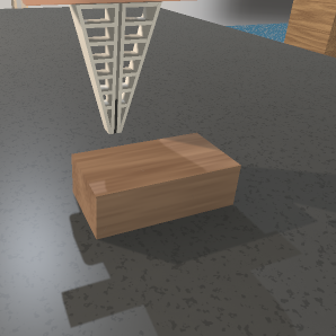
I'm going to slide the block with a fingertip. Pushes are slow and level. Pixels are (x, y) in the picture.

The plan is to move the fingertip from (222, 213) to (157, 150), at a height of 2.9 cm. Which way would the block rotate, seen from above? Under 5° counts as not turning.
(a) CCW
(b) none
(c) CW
a
